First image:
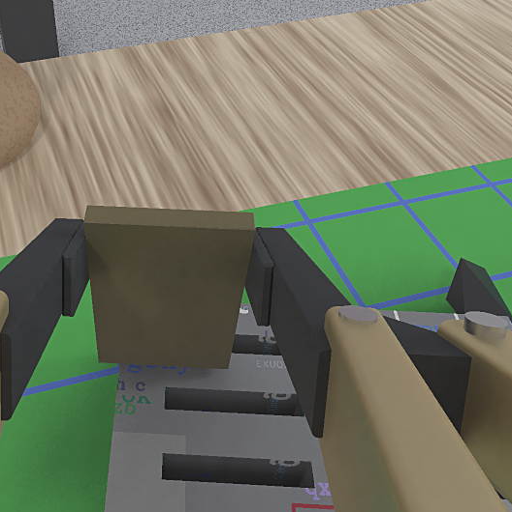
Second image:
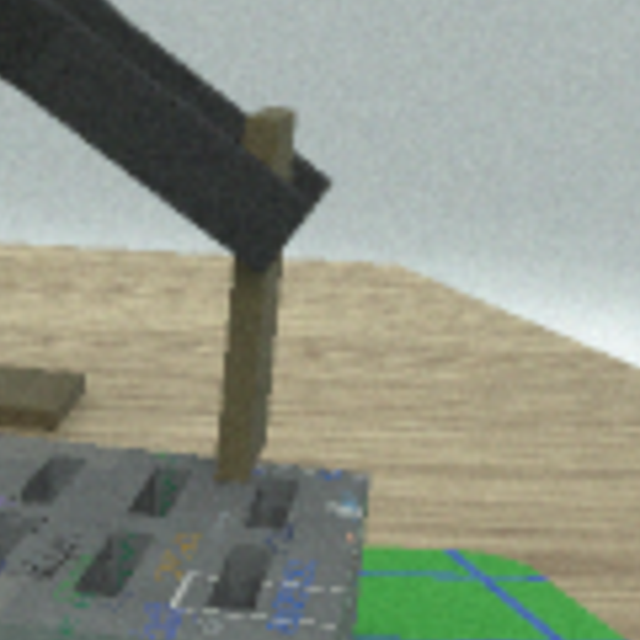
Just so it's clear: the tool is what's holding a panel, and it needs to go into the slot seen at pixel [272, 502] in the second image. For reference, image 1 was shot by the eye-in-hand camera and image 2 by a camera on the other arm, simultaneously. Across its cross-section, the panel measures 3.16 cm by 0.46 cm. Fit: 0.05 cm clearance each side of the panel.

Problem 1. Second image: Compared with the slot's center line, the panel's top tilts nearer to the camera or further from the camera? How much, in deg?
0.0°
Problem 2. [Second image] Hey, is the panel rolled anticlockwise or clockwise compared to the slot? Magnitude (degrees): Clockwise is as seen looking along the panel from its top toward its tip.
0.0°
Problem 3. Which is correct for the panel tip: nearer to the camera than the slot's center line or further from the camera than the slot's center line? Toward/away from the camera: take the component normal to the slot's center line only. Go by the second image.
further
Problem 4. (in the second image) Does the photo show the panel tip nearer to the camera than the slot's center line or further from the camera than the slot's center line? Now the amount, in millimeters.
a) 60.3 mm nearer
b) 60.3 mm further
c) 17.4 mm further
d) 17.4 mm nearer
c
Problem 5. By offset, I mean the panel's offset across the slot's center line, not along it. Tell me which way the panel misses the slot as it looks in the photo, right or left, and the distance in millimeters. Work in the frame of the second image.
Left, 4.9 millimeters
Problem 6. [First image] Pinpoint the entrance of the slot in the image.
(230, 343)
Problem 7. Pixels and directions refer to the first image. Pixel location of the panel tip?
(163, 357)
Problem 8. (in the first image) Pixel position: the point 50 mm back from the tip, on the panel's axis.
(169, 219)
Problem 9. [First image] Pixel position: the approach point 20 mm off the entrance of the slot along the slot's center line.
(239, 297)
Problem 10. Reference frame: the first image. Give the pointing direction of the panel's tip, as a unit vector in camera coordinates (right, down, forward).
[-0.01, 0.73, 0.69]
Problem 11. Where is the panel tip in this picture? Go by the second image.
(241, 461)
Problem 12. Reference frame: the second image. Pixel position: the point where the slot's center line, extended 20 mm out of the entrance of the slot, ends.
(285, 360)
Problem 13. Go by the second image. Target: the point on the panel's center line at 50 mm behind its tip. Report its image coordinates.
(271, 117)
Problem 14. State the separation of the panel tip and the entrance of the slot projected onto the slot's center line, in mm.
1.9 mm
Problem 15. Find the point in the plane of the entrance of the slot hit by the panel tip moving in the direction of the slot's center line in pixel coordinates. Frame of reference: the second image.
(240, 473)
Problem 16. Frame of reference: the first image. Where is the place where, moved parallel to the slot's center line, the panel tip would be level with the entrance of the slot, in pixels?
(163, 361)
